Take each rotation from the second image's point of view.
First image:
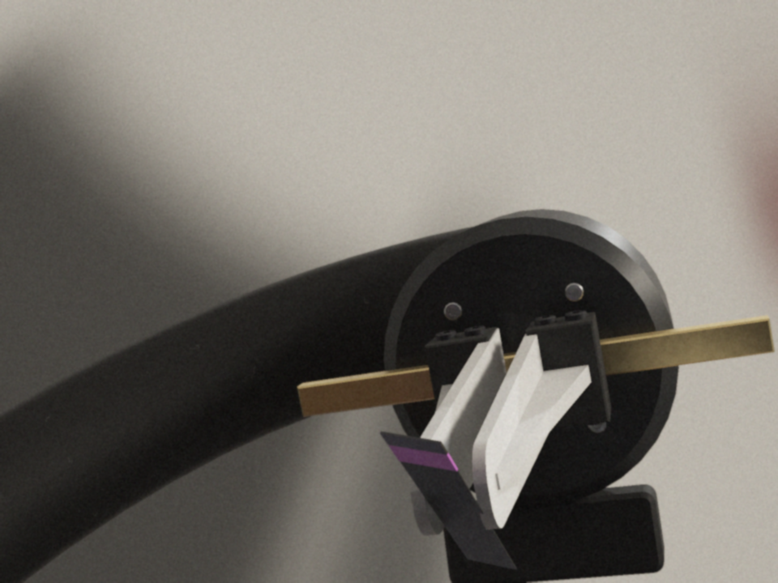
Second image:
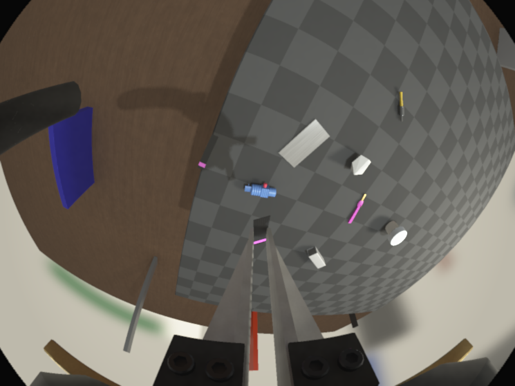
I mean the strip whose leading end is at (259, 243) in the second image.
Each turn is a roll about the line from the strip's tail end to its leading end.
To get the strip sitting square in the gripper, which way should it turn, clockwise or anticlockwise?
Clockwise
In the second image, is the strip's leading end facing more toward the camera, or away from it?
Away
